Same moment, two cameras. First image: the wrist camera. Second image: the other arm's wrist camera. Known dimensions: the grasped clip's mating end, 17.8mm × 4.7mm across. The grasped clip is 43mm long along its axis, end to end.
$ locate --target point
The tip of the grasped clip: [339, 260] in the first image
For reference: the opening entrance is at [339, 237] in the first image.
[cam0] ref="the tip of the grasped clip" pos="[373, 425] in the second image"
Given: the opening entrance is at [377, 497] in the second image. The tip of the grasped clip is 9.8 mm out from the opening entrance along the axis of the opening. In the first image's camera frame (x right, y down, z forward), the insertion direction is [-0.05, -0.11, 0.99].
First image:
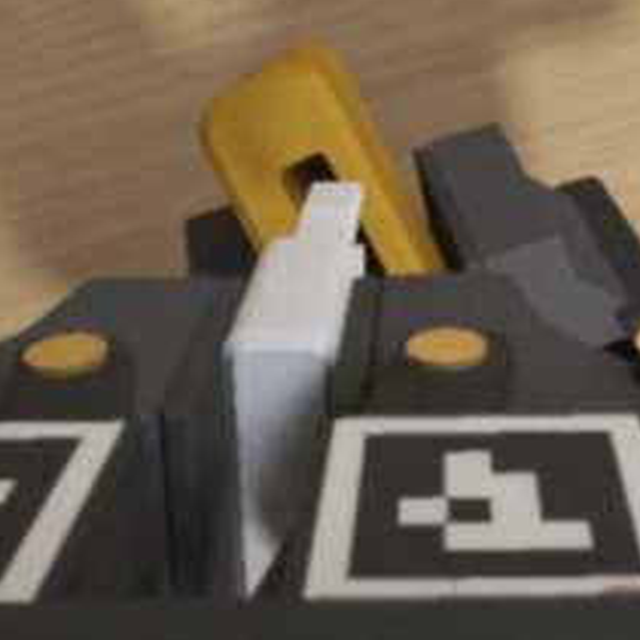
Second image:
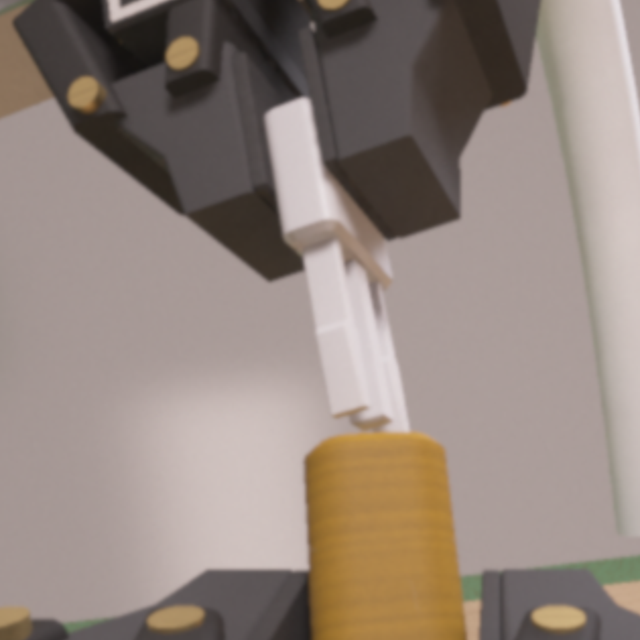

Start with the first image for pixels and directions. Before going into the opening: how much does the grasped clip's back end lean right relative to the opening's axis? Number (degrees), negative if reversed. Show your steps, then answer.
Tip at [339, 260]
30 mm back along its center line: [306, 400]
If it were straight, that would be at [325, 351]
The difference has a component of 20.1 px left
At about 13.33 px/mm, that's 20.1 / 13.33 = 1.5 mm
Its back end leans asin(1.5 / 30) = 3° that way, so its tip points right
So: -3
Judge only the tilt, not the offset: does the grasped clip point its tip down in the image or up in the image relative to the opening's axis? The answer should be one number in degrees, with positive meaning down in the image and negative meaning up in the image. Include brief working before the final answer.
Tip at [339, 260]
30 mm back along its center line: [306, 400]
If it were straight, that would be at [325, 351]
The difference has a component of 49.5 px down in the image
At about 12.89 px/mm, that's 49.5 / 12.89 = 3.8 mm
Its back end leans asin(3.8 / 30) = 7° that way, so its tip points up in the image
So: -7
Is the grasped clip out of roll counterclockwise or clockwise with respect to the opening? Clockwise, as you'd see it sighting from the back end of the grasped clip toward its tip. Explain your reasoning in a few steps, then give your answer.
Across its tip, its midline runs from [315, 260] to [363, 260]
Matched to the opening, that would run from [318, 270] to [360, 250]
So it's rolled about 26° clockwise
So: clockwise
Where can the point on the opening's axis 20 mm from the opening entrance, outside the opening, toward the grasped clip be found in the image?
[332, 284]
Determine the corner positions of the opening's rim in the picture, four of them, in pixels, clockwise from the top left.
[275, 172], [322, 148], [403, 301], [356, 325]
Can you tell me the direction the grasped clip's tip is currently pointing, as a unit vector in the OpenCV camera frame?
[0.00, -0.23, 0.97]
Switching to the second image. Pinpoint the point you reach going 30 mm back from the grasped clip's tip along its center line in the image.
[335, 223]
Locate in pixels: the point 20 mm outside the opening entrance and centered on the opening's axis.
[365, 357]
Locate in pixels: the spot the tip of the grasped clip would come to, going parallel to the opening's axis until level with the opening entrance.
[378, 496]
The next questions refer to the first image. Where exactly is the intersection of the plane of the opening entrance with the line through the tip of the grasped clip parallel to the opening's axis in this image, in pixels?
[342, 239]
